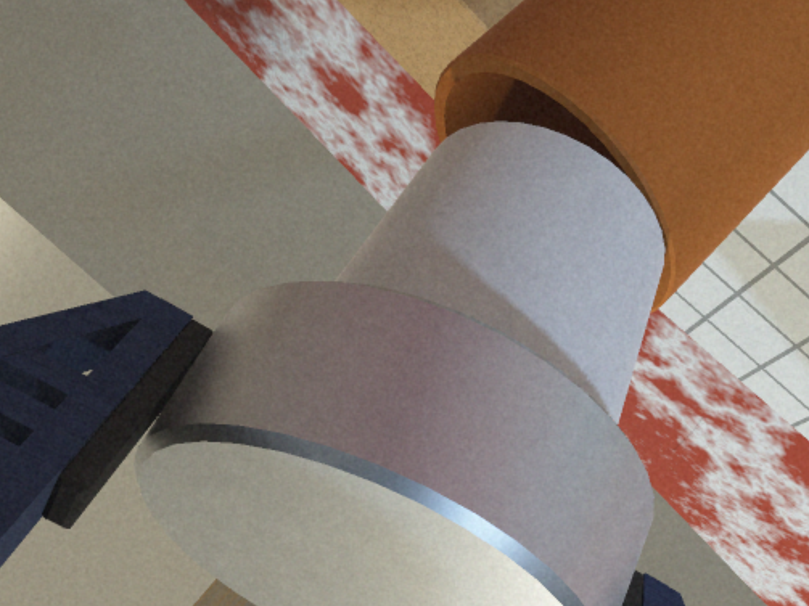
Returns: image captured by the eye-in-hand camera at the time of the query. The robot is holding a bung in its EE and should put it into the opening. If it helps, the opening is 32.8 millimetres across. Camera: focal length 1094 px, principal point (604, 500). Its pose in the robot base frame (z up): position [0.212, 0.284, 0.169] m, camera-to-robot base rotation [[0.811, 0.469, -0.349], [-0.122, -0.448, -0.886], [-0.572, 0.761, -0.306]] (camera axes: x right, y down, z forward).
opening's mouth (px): (548, 198)
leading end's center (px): (542, 227)
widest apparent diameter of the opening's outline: 286 px
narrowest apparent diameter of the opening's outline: 137 px
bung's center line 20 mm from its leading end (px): (475, 362)
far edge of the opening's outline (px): (505, 240)
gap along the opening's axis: 0.0061 m
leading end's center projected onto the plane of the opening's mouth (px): (577, 194)
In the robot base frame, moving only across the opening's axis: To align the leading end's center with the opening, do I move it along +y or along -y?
-y
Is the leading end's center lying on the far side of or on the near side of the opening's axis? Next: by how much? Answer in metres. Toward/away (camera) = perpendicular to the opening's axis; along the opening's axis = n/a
near side, 0.0056 m
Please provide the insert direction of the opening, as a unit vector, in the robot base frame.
[0.06, -0.06, -1.00]
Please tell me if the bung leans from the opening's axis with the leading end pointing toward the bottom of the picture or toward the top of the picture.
up
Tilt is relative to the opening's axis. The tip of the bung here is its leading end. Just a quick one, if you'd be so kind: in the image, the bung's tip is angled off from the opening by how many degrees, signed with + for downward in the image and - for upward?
-15°
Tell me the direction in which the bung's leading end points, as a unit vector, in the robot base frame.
[-0.29, -0.09, -0.95]
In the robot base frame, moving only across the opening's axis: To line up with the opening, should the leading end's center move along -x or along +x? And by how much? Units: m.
-x, 0.0048 m
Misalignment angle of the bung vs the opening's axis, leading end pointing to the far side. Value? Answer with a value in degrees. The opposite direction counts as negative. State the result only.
14
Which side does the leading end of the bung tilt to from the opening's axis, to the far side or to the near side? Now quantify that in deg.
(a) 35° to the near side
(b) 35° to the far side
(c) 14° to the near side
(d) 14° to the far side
d
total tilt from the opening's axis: 20°
